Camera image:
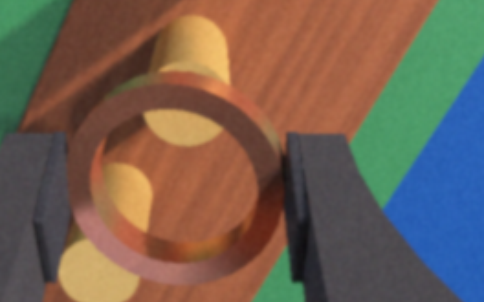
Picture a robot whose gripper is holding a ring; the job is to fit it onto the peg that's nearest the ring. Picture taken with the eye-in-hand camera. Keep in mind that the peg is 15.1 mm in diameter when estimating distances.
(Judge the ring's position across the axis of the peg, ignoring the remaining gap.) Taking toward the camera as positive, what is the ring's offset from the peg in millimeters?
1.2 mm

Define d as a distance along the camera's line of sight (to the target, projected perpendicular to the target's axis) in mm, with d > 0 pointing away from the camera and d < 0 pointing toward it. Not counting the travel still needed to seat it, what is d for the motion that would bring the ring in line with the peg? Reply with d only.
1.2

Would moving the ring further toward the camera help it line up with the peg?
No

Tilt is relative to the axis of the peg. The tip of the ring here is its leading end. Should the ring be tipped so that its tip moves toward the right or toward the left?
Its tip should move toward the left.
